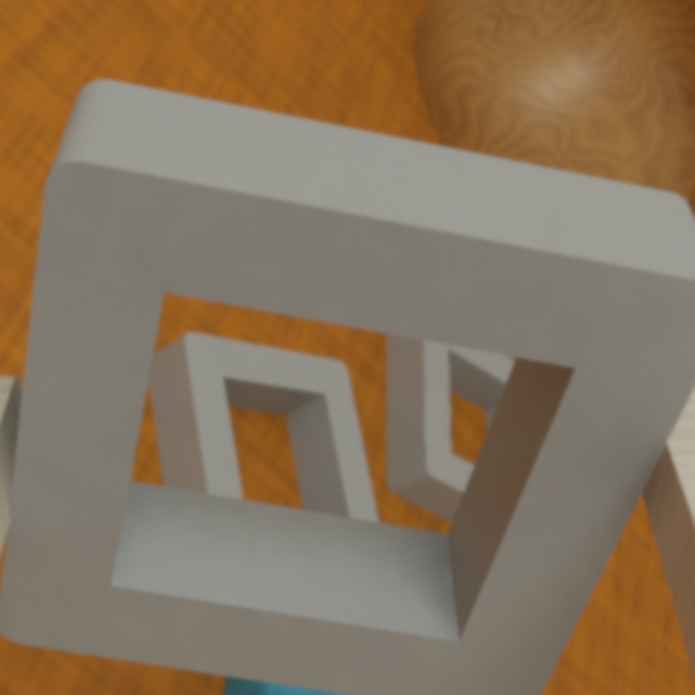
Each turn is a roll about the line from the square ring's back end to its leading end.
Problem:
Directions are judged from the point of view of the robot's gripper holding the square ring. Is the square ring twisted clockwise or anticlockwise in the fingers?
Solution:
clockwise
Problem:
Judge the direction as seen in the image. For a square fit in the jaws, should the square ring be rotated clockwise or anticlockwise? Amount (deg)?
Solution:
anticlockwise, 13°
